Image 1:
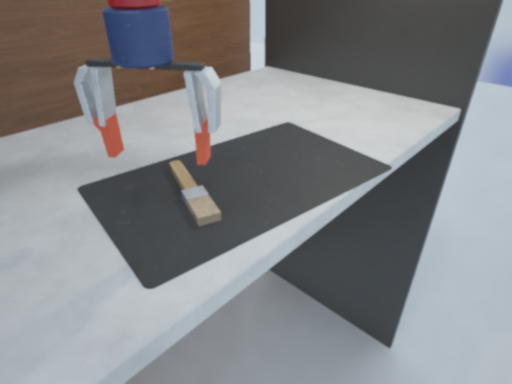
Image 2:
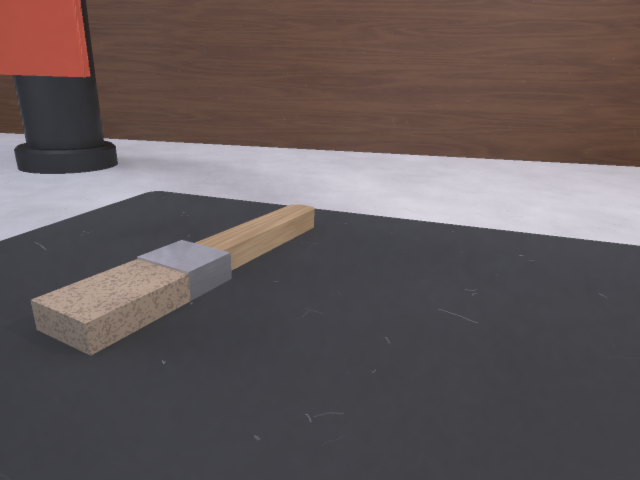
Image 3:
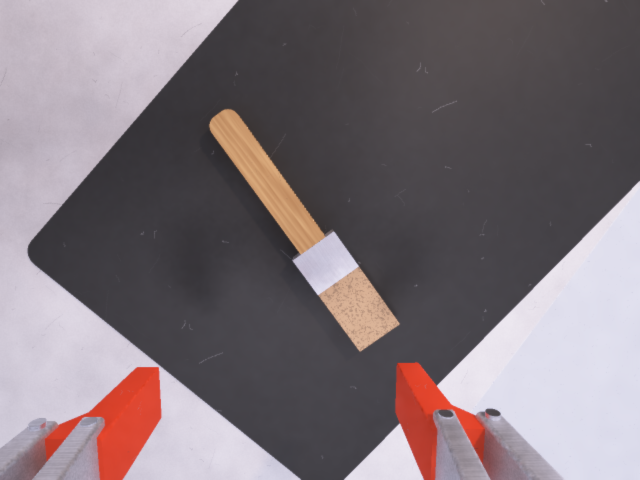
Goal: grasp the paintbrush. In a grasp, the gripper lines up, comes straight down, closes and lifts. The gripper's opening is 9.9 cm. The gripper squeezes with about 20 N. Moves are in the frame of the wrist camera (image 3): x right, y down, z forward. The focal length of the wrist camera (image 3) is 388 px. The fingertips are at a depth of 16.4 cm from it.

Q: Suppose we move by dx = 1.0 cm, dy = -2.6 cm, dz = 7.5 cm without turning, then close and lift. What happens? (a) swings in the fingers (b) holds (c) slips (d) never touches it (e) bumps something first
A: e

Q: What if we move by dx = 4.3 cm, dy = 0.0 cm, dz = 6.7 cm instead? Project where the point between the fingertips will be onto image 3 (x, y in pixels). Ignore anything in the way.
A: [364, 347]

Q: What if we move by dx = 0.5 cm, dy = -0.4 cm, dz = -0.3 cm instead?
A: [290, 384]

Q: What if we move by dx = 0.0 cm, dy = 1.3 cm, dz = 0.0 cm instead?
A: [279, 421]
